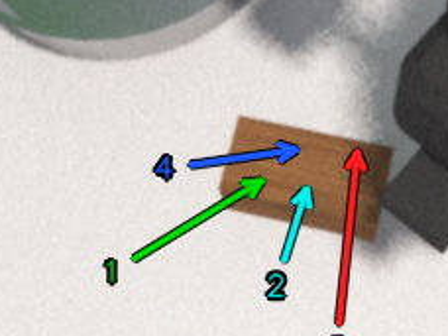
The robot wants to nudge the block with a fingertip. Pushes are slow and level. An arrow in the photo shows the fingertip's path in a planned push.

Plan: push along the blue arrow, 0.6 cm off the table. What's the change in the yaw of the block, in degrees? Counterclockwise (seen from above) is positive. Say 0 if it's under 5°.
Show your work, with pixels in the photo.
The push goes from (191, 164) to (295, 149).
In the photo, it goes mostly right.
The center of mass is at (307, 179). Projected to the push's height, it's at (307, 185).
The push's line passes above the center of mass.
Pushing right, above the center of mass, turns it clockwise.
Answer: -34
